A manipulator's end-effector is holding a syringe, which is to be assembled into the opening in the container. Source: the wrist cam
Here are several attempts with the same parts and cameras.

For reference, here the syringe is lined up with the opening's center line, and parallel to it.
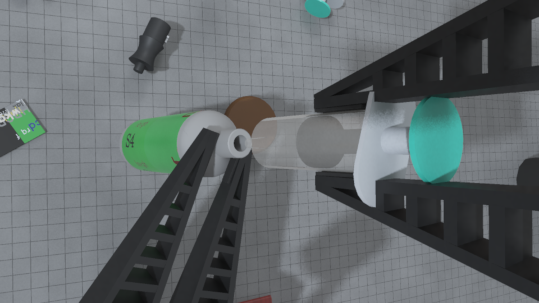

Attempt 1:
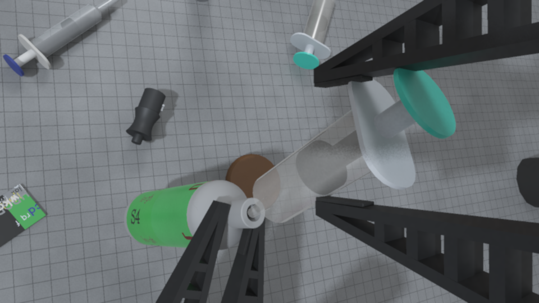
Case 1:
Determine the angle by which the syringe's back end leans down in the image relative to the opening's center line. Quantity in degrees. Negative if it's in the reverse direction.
-19
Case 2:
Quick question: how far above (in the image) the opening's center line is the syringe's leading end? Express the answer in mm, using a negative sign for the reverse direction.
-0.1
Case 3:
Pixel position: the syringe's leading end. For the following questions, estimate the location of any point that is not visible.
[251, 213]
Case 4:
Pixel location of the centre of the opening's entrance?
[253, 212]
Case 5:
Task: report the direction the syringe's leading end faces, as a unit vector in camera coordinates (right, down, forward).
[-0.59, 0.46, 0.67]

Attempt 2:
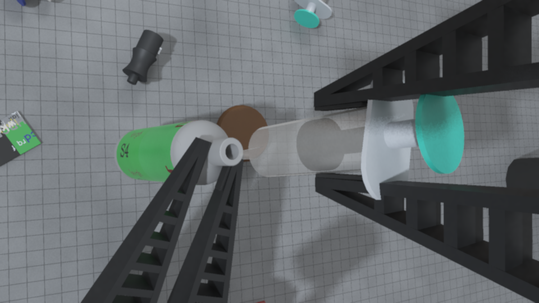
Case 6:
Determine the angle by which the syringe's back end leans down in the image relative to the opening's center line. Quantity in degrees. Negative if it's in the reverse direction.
-4
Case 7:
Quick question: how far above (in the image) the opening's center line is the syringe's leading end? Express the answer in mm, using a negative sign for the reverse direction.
-1.4
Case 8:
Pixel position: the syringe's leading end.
[243, 154]
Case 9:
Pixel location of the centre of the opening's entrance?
[232, 151]
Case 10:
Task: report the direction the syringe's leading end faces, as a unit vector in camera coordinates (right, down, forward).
[-0.66, 0.09, 0.75]

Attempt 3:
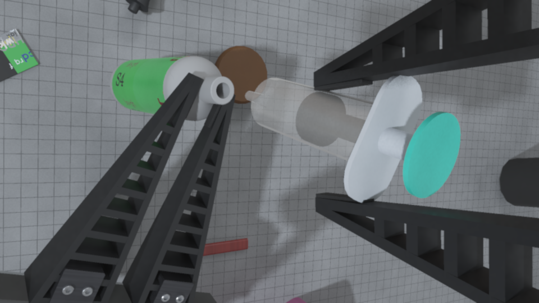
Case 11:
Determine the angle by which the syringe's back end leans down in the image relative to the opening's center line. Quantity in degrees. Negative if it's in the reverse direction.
8
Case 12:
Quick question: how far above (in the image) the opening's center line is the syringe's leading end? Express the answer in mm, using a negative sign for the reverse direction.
-1.3
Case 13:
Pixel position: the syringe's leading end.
[248, 95]
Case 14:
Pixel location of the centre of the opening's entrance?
[223, 90]
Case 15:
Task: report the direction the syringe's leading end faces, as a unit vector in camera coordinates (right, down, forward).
[-0.61, -0.29, 0.74]

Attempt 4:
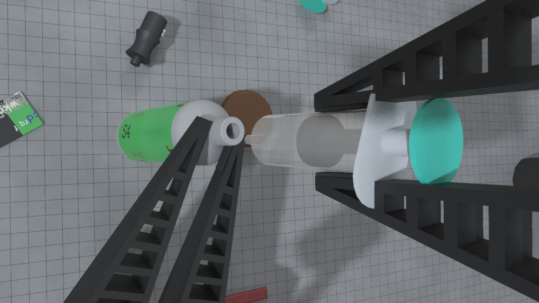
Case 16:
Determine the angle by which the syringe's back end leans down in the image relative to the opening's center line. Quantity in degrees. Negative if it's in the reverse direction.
2
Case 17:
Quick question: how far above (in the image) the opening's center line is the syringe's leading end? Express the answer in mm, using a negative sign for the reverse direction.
-3.8
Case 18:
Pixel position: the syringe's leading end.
[248, 139]
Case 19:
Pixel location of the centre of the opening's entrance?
[233, 131]
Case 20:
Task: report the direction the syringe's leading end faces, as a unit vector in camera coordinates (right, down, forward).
[-0.62, -0.03, 0.78]

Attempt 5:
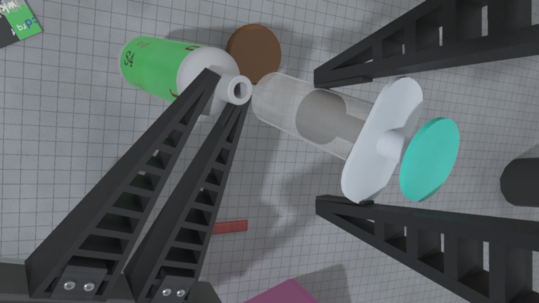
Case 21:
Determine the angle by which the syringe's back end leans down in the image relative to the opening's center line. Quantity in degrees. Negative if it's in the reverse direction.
4
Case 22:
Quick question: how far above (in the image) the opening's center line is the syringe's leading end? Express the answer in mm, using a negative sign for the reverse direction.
1.7
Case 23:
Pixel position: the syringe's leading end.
[250, 88]
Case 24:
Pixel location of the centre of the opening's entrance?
[240, 90]
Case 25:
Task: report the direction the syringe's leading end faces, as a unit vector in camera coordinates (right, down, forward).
[-0.60, -0.33, 0.73]

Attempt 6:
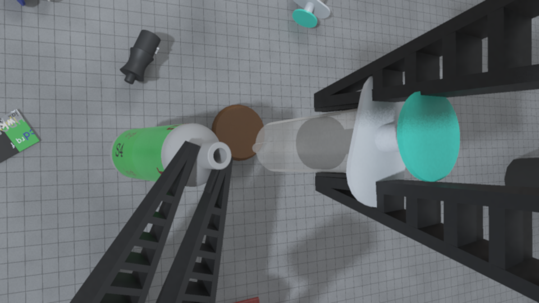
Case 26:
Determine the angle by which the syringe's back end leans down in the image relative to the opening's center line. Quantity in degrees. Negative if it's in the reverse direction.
-2
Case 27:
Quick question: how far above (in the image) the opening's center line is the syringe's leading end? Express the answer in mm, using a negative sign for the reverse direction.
3.4
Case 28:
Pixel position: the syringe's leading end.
[256, 148]
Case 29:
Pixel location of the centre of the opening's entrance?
[220, 155]
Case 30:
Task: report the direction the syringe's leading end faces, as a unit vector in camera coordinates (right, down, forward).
[-0.55, 0.03, 0.84]

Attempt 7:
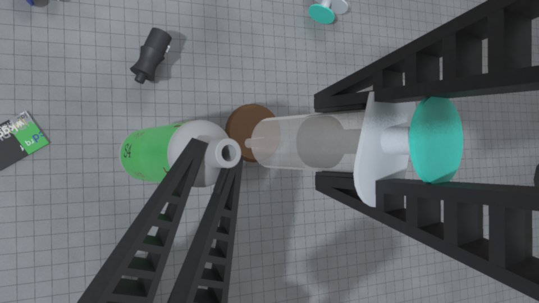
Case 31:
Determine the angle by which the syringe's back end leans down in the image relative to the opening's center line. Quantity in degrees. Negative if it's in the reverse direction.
1
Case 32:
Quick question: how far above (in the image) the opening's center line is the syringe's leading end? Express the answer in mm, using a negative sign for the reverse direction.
3.7
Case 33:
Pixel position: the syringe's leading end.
[248, 143]
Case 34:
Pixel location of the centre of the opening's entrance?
[228, 153]
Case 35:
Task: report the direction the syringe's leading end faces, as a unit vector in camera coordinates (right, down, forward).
[-0.62, -0.01, 0.79]
